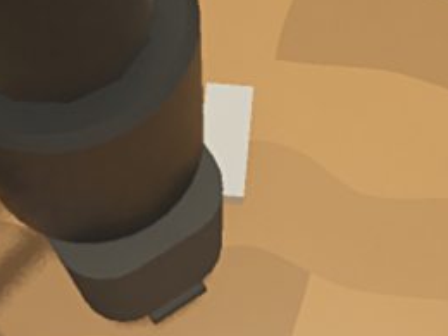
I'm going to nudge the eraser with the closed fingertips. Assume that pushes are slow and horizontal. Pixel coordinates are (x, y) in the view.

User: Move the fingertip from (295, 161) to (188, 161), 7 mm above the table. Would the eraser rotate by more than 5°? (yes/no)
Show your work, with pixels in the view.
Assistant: In the view, it goes mostly left.
The center of mass is at (224, 143).
The push's line passes below the center of mass.
Pushing left, below the center of mass, turns it clockwise.
Answer: yes
